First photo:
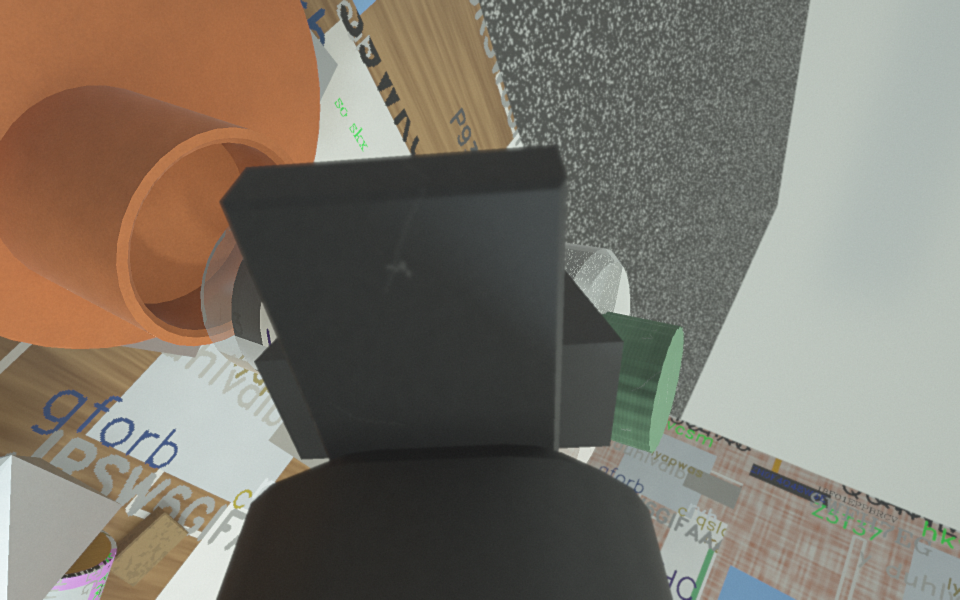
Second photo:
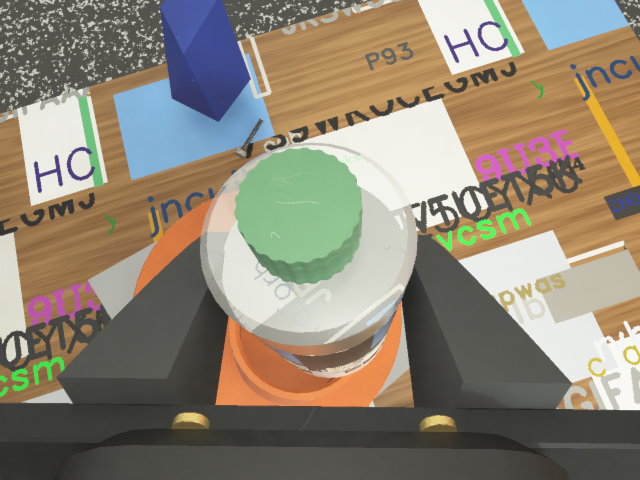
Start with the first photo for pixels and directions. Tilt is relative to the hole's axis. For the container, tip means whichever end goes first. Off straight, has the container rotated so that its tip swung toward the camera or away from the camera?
Away from the camera

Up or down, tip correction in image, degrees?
Up 6.6°

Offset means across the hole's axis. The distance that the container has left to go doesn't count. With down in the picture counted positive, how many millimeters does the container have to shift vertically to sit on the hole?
-5.4 mm

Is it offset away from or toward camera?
Away

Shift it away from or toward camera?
Toward
